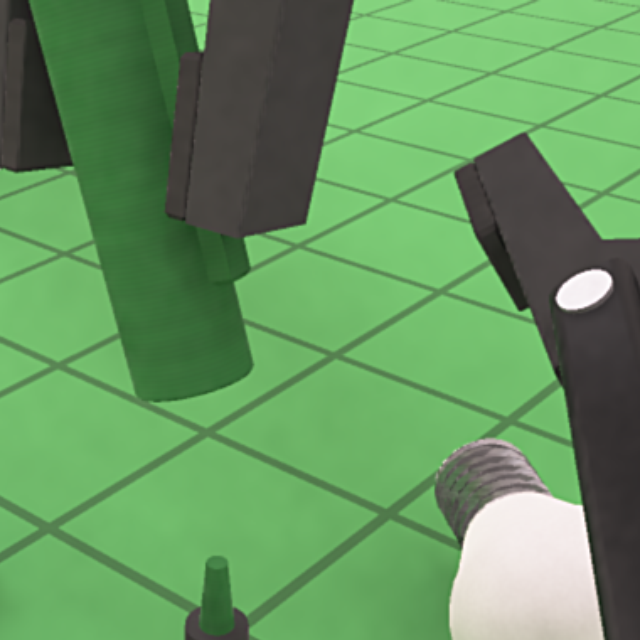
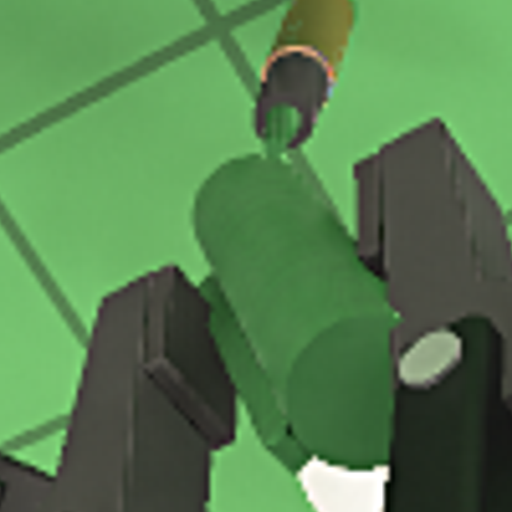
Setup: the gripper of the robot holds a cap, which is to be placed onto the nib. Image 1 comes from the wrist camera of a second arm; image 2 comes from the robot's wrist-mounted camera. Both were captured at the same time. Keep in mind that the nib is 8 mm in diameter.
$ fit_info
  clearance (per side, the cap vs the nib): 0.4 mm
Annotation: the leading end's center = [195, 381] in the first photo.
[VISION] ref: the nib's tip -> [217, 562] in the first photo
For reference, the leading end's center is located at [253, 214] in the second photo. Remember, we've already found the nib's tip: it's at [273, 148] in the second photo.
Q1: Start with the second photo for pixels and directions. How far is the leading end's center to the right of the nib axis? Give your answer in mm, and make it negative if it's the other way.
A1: 0.3

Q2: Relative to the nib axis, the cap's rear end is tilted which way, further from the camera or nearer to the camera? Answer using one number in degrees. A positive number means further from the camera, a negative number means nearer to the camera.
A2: -14

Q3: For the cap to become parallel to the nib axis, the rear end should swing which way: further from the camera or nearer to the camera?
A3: Further

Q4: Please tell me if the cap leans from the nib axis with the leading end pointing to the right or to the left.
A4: Left

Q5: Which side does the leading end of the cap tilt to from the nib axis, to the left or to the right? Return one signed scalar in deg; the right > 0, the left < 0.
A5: -14

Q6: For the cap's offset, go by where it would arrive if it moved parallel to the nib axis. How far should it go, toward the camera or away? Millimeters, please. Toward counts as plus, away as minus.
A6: -2.2 mm

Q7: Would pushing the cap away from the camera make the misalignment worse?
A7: No
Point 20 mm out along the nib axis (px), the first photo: [217, 403]
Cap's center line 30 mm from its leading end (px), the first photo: [118, 80]
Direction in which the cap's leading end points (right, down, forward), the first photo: [0.24, 0.93, 0.27]
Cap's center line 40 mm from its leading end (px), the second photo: [341, 353]
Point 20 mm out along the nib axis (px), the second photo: [246, 222]
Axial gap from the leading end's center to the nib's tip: 22.3 mm
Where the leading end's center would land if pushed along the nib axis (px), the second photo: [282, 131]
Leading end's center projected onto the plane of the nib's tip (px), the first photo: [196, 560]

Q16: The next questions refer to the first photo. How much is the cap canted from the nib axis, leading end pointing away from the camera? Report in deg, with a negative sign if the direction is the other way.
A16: -15

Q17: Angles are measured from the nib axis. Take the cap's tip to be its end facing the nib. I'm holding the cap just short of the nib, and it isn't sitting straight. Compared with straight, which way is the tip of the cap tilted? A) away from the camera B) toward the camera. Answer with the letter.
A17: B
